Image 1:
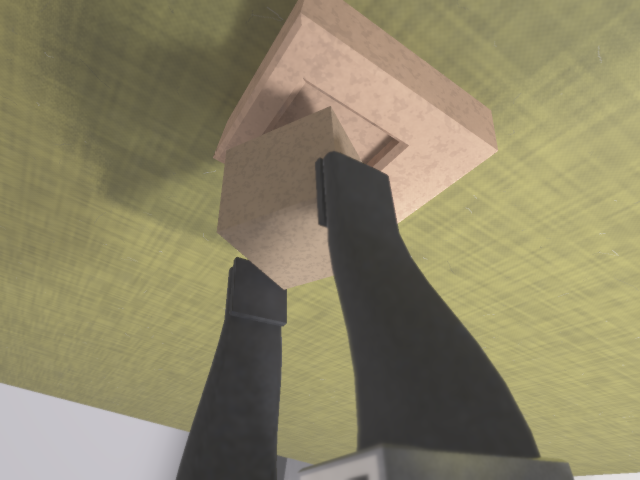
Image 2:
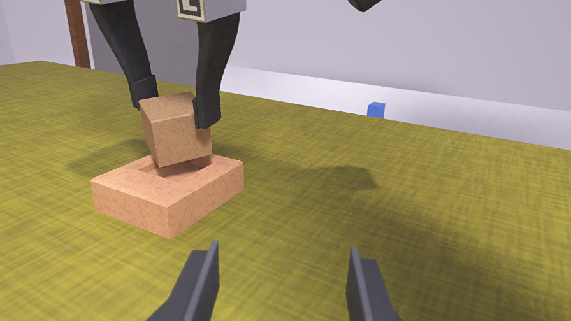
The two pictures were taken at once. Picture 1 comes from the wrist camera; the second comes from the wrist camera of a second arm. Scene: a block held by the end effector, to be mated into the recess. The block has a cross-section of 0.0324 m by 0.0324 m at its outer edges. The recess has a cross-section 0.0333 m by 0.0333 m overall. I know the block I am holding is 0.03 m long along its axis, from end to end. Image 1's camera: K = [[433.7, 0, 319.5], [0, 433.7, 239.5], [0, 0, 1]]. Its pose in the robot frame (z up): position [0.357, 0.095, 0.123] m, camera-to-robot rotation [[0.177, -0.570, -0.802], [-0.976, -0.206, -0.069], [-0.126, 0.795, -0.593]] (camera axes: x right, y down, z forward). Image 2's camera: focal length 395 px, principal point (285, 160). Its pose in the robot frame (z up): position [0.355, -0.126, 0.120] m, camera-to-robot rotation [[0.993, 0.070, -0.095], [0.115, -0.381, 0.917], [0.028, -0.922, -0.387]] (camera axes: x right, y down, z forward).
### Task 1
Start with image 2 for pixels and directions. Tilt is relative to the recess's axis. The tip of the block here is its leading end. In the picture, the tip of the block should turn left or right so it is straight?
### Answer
left
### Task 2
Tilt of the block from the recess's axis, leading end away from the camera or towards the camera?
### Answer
Away
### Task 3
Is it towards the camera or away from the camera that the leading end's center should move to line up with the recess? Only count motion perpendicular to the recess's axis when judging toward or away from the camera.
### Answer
Towards
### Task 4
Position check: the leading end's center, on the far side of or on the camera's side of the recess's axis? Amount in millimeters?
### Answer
4.4 mm to the far side
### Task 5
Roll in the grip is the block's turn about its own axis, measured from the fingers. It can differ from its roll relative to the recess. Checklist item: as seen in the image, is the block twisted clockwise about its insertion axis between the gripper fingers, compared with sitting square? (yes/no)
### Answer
Yes
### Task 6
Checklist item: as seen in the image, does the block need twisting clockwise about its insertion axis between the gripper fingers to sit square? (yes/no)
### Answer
No
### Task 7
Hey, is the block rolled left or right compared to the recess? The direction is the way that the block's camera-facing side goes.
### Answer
Left
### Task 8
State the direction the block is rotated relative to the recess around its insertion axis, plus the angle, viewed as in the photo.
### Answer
clockwise, 32°
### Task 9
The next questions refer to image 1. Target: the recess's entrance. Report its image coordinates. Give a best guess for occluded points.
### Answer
(323, 152)
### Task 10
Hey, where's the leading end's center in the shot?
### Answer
(303, 165)
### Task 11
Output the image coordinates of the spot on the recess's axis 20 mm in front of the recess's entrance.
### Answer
(314, 200)
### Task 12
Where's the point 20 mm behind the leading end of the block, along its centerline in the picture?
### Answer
(305, 217)
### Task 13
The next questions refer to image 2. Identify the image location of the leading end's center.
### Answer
(178, 149)
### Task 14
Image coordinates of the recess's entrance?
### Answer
(175, 164)
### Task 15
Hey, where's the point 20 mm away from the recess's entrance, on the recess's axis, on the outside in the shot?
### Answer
(173, 133)
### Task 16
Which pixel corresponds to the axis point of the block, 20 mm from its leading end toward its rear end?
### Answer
(174, 120)
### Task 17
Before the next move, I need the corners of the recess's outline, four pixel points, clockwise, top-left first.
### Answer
(135, 167), (174, 150), (213, 160), (177, 179)
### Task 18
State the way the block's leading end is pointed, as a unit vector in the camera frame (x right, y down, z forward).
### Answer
[-0.02, 0.84, 0.54]
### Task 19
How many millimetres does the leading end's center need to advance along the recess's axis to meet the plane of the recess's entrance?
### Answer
7.9 mm
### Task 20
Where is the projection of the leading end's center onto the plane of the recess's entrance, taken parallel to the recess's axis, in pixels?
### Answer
(179, 161)
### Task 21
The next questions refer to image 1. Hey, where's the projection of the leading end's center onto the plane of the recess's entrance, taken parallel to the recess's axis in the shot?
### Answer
(307, 147)
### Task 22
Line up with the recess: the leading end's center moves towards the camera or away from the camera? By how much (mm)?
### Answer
0.9 mm away
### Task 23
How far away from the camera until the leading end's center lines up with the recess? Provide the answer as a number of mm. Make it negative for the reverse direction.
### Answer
0.9
